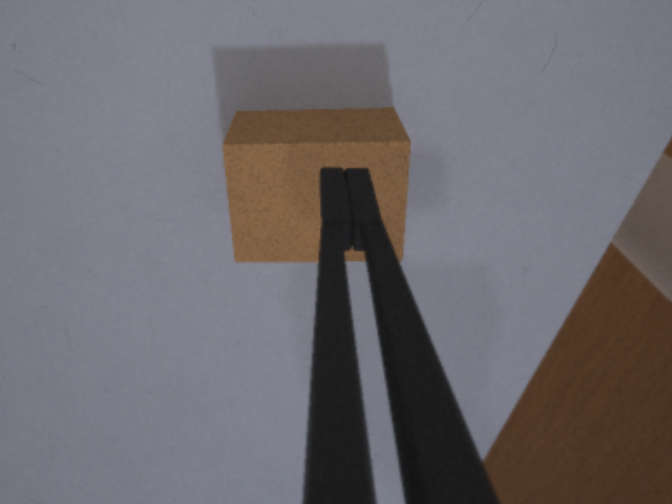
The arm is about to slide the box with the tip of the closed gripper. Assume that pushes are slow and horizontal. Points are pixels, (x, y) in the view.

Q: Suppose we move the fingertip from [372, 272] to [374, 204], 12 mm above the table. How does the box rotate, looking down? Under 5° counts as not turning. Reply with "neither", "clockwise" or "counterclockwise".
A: counterclockwise
